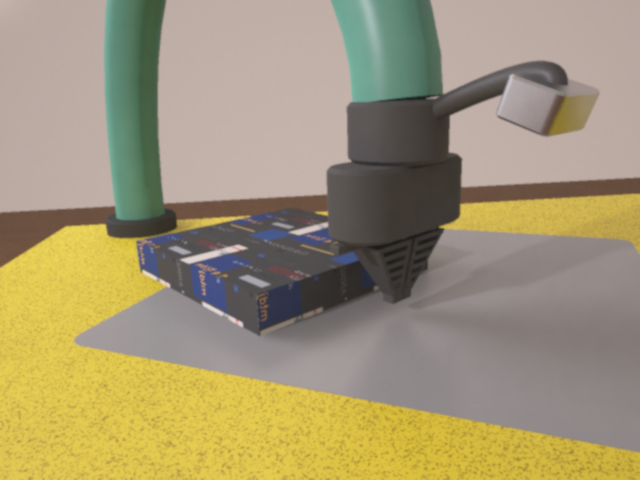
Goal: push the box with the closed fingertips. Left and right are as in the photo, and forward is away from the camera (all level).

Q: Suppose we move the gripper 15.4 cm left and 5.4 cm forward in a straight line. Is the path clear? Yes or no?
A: No
